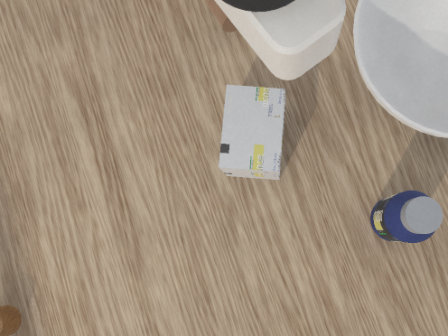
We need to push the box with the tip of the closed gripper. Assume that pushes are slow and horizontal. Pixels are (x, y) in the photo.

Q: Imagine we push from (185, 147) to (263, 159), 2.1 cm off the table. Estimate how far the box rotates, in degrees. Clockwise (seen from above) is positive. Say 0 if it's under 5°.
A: -53
